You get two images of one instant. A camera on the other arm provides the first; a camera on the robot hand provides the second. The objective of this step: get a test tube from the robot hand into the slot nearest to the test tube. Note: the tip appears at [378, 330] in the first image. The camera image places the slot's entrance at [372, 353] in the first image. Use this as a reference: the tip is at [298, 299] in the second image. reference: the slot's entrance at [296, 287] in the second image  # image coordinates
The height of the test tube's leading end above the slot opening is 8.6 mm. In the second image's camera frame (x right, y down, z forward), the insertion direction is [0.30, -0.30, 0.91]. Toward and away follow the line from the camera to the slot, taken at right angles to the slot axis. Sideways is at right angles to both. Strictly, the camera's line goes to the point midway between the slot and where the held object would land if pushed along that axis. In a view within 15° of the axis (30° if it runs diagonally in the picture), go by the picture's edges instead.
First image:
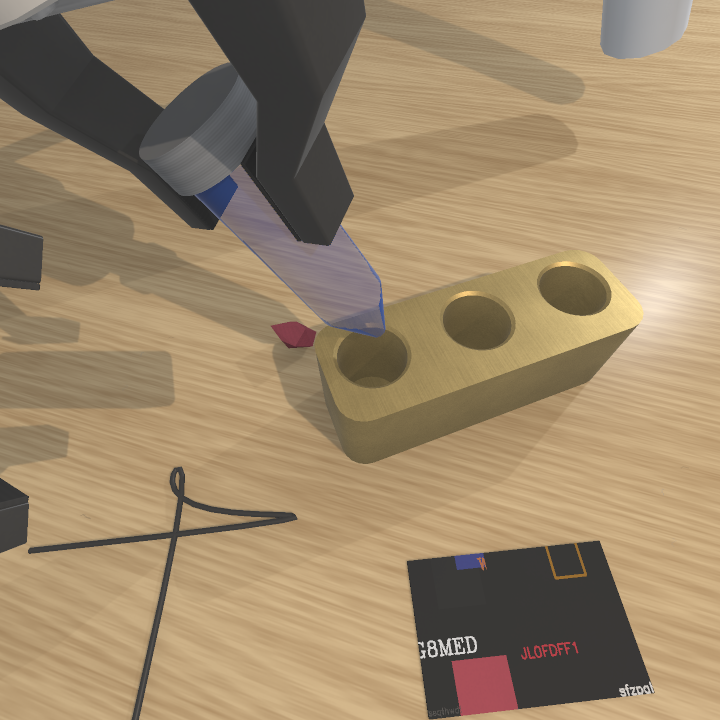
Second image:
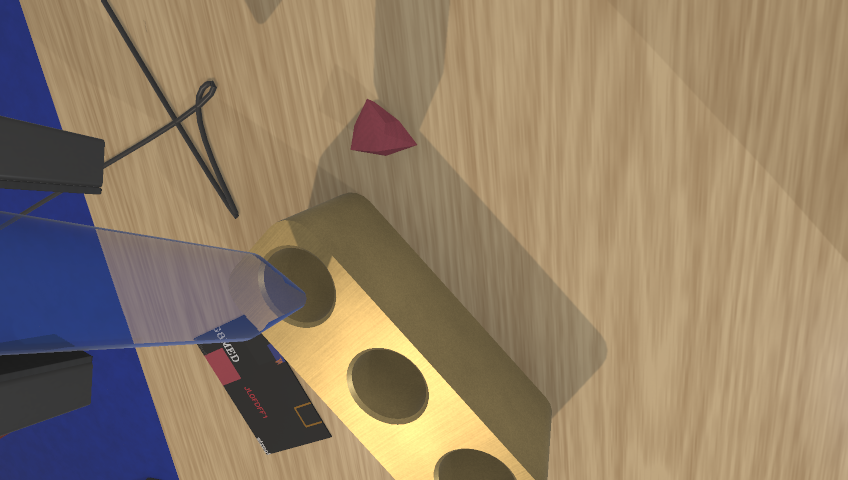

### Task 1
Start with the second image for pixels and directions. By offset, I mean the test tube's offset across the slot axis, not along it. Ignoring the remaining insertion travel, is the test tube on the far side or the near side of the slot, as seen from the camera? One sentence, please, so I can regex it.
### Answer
It is on the near side.

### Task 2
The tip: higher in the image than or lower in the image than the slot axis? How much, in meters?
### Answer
Lower, 0.0040 m

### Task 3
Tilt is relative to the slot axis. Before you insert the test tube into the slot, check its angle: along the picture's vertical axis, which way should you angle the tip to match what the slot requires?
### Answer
Up
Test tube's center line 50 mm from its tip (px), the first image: [311, 253]
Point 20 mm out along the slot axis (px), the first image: [372, 326]
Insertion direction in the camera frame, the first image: [0.02, 0.53, 0.85]
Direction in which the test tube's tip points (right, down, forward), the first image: [0.48, 0.47, 0.74]
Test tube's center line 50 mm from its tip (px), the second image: [162, 291]
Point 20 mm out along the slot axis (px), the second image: [262, 310]
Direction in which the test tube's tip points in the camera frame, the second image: [0.44, 0.16, 0.88]
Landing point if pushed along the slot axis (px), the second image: [311, 289]
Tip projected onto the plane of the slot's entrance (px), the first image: [377, 342]

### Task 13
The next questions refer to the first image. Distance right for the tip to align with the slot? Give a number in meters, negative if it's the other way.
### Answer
-0.0024

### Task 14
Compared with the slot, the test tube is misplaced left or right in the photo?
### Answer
Right
